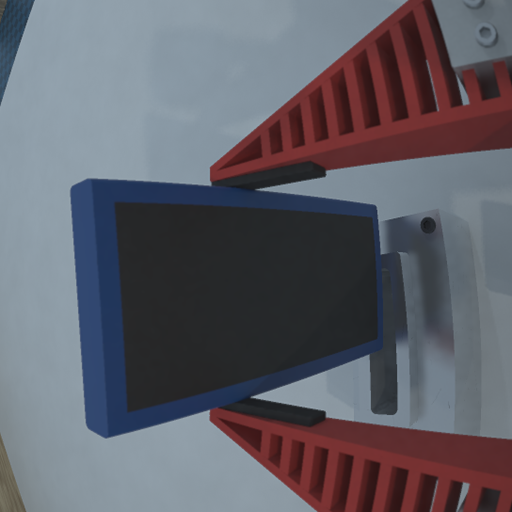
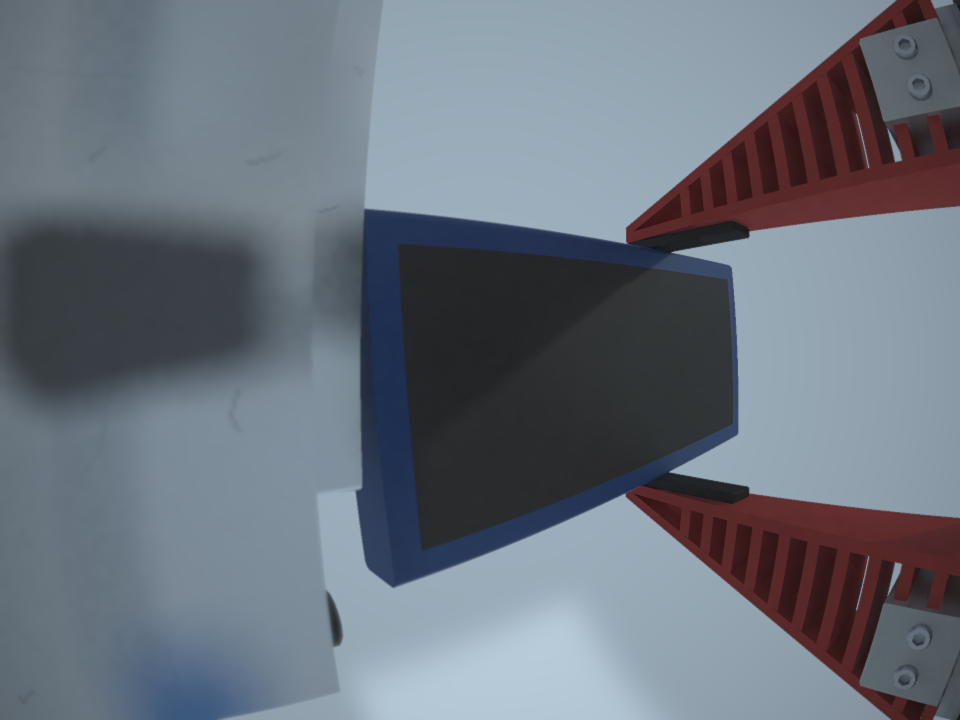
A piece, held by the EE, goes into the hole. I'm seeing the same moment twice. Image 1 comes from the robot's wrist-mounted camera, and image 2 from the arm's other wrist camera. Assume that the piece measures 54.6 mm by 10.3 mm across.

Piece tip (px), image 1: (370, 277)
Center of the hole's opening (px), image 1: (382, 342)
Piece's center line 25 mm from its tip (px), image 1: (338, 281)
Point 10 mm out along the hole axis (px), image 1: (372, 346)
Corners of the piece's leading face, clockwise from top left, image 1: (354, 207), (376, 204), (382, 350), (360, 348)
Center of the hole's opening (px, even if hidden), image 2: (333, 222)
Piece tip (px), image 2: (359, 404)
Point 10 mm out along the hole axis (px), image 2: (399, 228)
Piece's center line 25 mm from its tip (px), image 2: (494, 386)
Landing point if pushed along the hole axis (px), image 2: (329, 407)
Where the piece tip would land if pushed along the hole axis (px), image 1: (375, 277)
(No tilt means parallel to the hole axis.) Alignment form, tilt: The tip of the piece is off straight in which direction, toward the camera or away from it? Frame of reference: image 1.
The tip is off straight by 4° toward the camera.
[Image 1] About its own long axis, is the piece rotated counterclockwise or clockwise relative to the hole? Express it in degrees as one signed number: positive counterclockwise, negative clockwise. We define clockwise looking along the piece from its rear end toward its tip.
-6
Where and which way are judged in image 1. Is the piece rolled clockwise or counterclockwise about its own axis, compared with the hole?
Clockwise
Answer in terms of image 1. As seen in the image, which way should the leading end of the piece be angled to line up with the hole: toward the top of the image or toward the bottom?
bottom
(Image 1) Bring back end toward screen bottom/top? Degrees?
Toward screen top, 2°
